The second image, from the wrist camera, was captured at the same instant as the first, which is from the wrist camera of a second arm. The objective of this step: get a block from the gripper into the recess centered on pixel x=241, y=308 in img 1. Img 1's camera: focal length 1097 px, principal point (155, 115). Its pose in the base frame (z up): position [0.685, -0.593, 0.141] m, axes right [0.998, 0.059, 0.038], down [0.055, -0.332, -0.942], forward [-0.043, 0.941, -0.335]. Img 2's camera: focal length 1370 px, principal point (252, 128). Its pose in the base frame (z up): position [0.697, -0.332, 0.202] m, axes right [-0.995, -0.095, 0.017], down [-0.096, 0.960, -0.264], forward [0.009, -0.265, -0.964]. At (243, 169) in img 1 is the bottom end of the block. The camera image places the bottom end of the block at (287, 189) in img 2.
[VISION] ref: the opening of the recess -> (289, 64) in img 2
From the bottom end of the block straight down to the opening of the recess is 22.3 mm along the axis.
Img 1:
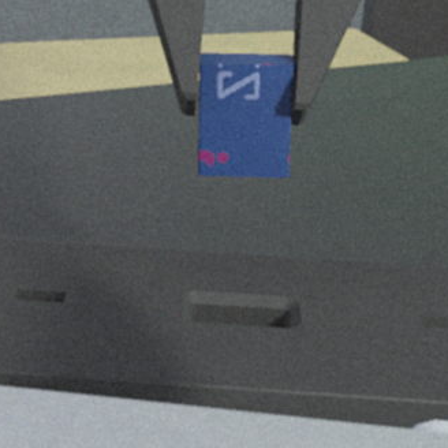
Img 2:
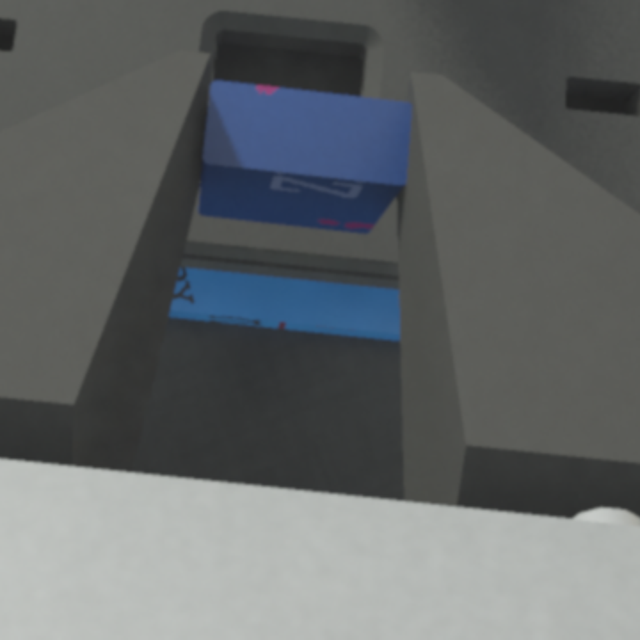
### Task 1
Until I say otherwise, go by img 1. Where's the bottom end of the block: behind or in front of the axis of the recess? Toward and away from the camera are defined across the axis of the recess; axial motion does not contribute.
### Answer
behind
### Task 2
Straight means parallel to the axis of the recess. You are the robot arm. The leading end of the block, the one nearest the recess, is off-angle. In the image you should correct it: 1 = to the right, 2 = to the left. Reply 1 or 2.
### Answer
2
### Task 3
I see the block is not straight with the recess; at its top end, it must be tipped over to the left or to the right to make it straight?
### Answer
It must be tipped to the right.
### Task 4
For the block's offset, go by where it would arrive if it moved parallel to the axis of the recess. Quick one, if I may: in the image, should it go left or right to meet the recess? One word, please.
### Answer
right
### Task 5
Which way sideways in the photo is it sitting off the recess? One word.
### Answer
left
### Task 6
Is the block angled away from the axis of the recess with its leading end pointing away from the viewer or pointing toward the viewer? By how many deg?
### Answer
0 degrees
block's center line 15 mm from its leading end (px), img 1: (244, 105)
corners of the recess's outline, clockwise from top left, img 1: (192, 294), (290, 301), (292, 323), (191, 316)
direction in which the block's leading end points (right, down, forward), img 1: [0.00, 0.94, 0.33]
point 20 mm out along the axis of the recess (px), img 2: (297, 12)
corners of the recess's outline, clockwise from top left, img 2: (217, 23), (369, 39), (363, 105), (209, 89)
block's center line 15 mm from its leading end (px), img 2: (299, 158)
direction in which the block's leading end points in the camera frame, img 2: [-0.05, 0.26, 0.96]
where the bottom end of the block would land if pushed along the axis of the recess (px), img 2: (280, 227)
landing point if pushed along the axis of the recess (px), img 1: (236, 260)
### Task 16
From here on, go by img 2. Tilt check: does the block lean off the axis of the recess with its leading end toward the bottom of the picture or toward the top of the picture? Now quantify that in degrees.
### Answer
0 degrees
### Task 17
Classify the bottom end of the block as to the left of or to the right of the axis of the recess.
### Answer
left
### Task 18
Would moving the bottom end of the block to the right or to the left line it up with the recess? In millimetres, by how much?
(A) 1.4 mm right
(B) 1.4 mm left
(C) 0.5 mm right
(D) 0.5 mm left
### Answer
A
